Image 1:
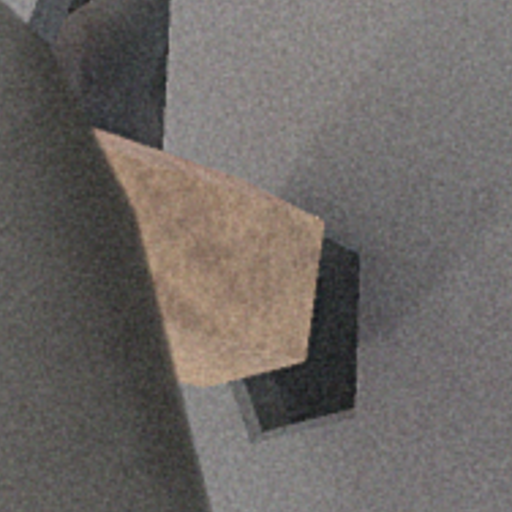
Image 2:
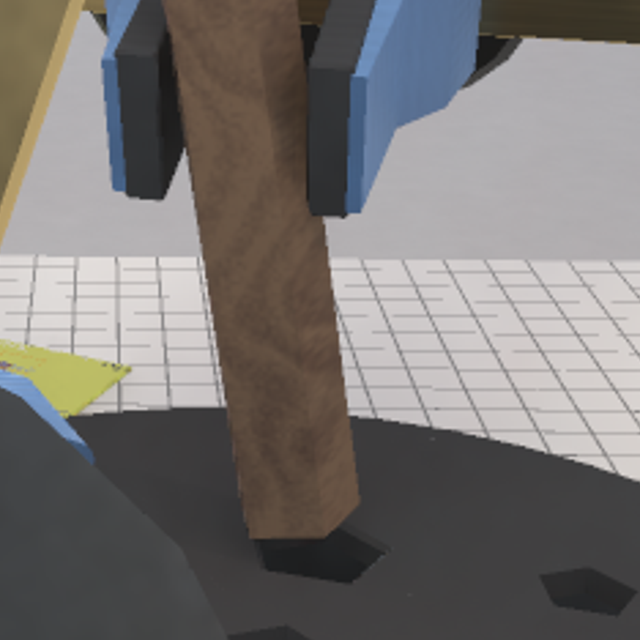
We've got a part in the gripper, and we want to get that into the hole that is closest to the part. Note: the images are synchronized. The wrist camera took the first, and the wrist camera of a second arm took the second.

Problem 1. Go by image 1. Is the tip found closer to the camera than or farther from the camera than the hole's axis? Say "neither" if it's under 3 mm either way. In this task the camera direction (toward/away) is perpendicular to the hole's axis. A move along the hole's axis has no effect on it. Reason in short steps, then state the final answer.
Image 1: tip at (249, 284), hole at (282, 320)
Image 2: tip at (296, 516), hole at (316, 547)
Let g be the gap along the axis, d the offset away from image 1's camera, and s the offset downward in image 1
s ≈ -3.1 mm
In image 1 it looks 3.0 mm out along the axis: 0.77 g + 0.64 d + 0.01 s = 3.0
In image 2 it looks 4.9 mm out along the axis: 0.87 g - 0.42 d + 0.25 s = 4.9
Solving: g = 5.6 mm, d = -2.0 mm
=> neither
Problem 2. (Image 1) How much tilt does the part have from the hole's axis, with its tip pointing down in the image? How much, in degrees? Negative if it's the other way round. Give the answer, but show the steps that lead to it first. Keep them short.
Tip at (249, 284)
10 mm back along its center line: (171, 260)
If it were straight, that would be at (162, 278)
The difference has a component of 17.5 px up in the image
At about 11.24 px/mm, that's 17.5 / 11.24 = 1.6 mm
Its rear end leans asin(1.6 / 10) = 9° that way, so its tip points down in the image
=> 9
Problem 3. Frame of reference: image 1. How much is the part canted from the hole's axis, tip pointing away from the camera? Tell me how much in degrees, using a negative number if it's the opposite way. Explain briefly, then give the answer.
Tip at (249, 284)
10 mm back along its center line: (171, 260)
If it were straight, that would be at (162, 278)
The difference has a component of 7.1 px closer to the camera
At about 6.56 px/mm, that's 7.1 / 6.56 = 1.1 mm
Its rear end leans asin(1.1 / 10) = 6° that way, so its tip points farther from the camera
=> 6
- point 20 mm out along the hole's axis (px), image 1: (109, 310)
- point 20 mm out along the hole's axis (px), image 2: (325, 440)
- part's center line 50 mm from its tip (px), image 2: (256, 230)
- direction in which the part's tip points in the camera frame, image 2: [0.19, 0.91, 0.37]
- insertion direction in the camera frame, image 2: [0.01, 0.91, 0.43]
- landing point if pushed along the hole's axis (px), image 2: (294, 545)
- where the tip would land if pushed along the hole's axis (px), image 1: (296, 287)
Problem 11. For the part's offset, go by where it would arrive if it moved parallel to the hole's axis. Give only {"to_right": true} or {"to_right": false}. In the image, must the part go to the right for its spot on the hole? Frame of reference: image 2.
{"to_right": true}
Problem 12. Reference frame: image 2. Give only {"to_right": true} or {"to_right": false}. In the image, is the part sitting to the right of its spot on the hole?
{"to_right": false}
